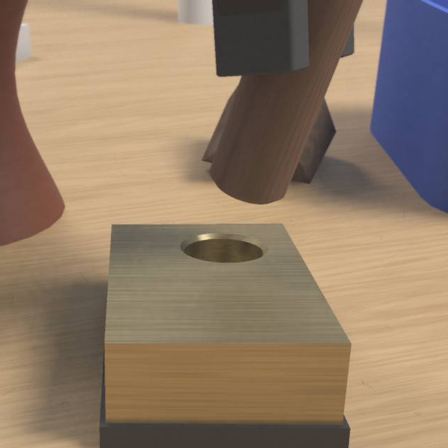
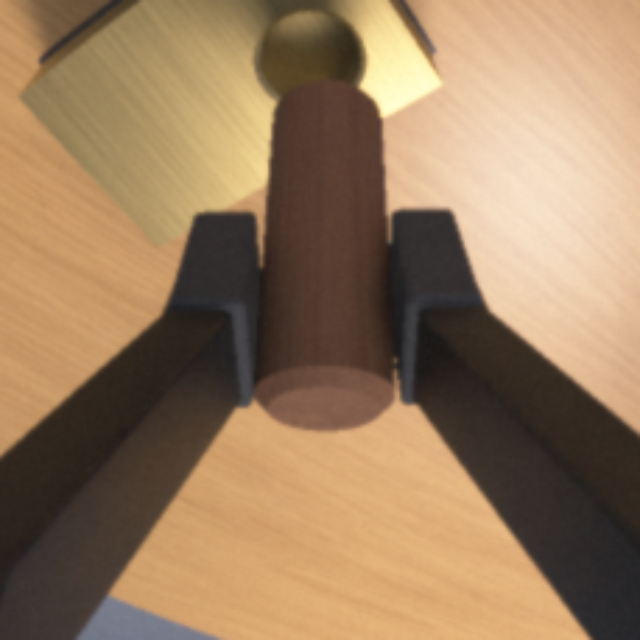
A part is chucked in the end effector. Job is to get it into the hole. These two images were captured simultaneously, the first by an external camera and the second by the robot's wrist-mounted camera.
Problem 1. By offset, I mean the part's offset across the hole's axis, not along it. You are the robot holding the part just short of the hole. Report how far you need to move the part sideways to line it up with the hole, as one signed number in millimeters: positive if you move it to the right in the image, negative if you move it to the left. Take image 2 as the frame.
-3.2 mm

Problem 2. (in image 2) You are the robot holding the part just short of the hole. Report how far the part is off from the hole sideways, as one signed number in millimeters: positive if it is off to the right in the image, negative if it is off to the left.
+3.2 mm

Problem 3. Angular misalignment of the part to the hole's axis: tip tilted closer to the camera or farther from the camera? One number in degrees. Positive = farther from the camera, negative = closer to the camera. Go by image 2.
-18

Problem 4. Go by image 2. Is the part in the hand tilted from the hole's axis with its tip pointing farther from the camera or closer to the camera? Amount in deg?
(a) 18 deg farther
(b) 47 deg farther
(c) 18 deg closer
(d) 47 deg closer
c

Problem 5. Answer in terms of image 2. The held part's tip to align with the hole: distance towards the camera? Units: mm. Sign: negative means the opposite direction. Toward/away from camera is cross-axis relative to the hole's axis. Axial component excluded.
+3.5

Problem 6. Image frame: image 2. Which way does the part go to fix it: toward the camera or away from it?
Toward the camera, 3.5 mm.
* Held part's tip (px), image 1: [244, 188]
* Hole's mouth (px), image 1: [223, 247]
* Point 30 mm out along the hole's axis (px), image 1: [228, 130]
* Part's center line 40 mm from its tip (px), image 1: [303, 30]
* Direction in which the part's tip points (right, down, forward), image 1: [-0.22, 0.82, 0.53]
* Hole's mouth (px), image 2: [310, 61]
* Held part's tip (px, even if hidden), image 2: [327, 112]
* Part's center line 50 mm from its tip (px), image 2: [324, 369]
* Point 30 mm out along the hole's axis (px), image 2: [307, 135]
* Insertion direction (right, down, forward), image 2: [-0.01, -0.58, 0.81]
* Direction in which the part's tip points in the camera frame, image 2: [0.00, -0.80, 0.60]
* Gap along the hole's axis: 15.2 mm
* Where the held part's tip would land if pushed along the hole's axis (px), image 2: [326, 78]
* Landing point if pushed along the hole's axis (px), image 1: [241, 246]

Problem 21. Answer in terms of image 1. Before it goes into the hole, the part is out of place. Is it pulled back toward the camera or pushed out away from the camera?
Pushed out

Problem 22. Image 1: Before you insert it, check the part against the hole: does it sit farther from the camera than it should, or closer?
Farther
